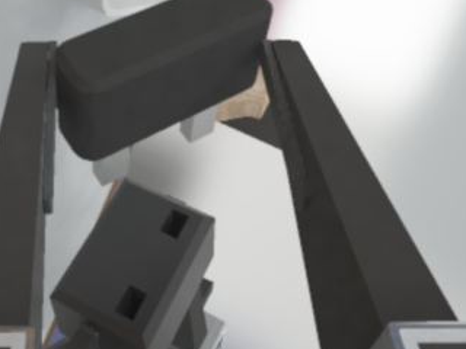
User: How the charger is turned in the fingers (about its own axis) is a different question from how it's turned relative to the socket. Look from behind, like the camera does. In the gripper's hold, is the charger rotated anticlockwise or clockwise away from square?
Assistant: It's rotated anticlockwise by 29 degrees.
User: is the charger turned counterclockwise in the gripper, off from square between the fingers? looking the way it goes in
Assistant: yes
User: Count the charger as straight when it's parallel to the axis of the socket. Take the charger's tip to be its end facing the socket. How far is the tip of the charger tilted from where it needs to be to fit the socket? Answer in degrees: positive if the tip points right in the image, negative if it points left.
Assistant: -5°
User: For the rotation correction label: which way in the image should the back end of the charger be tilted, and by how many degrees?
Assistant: Left, 5°
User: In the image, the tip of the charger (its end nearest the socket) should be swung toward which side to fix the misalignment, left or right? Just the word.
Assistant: right
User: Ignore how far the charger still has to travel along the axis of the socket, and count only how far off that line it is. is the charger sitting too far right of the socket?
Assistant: yes
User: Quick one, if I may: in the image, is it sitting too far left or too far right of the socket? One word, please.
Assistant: right
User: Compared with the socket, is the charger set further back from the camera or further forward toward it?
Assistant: Further back
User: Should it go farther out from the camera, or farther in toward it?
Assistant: Farther in toward the camera, 10.0 mm.
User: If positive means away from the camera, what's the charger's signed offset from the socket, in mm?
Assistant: +10.0 mm
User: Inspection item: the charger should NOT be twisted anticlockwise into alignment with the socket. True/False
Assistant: False
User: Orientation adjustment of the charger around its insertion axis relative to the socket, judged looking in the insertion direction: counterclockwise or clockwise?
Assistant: counterclockwise
